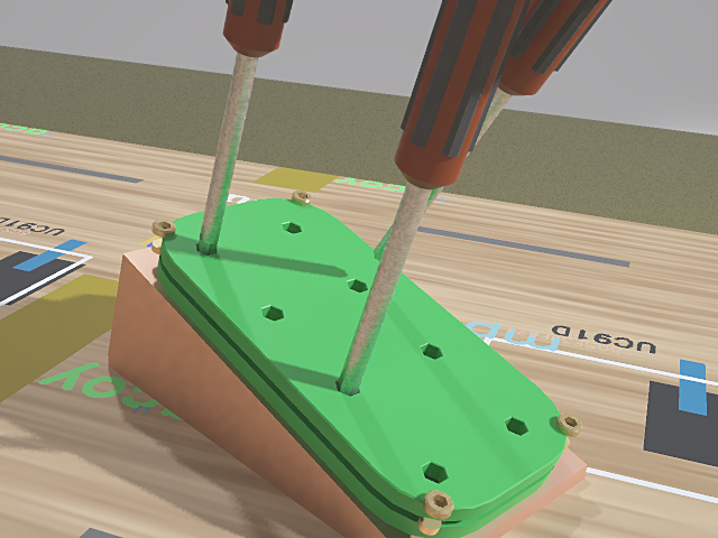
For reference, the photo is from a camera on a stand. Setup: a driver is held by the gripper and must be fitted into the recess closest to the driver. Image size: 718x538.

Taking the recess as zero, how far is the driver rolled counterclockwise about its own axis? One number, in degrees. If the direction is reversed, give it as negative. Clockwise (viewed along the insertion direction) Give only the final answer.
-5
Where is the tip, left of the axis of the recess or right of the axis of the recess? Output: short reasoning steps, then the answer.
Tip at (380, 256), recess at (357, 285)
Gap along the axis ≈ 9.0 mm
Pushed straight in, it lands at (372, 281)
Its miss has a component of 12.7 px right
Scale that way ≈ 3.44 px/mm
Offset = 12.7 / 3.44 = 3.7 mm
Answer: right
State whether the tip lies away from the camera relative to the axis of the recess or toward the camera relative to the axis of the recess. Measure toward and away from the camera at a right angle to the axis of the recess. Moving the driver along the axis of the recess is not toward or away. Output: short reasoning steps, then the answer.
Tip at (380, 256), recess at (357, 285)
Gap along the axis ≈ 9.0 mm
Pushed straight in, it lands at (372, 281)
Its miss has a component of 8.4 px away from the camera
Scale that way ≈ 1.91 px/mm
Offset = 8.4 / 1.91 = 4.4 mm
Answer: away
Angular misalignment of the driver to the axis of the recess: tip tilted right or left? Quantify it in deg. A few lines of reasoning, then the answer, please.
Tip at (380, 256)
50 mm back along its center line: (470, 133)
If it were straight, that would be at (435, 100)
The difference has a component of 43.3 px right
At about 3.96 px/mm, that's 43.3 / 3.96 = 10.9 mm
Its tail end leans asin(10.9 / 50) = 13° that way, so its tip points left
Answer: 13 degrees left
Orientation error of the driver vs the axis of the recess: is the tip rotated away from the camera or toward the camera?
away
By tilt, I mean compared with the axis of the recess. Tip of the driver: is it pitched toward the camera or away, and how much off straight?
Away, 10°
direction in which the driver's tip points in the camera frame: [-0.43, 0.60, 0.67]
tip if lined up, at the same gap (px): (365, 260)
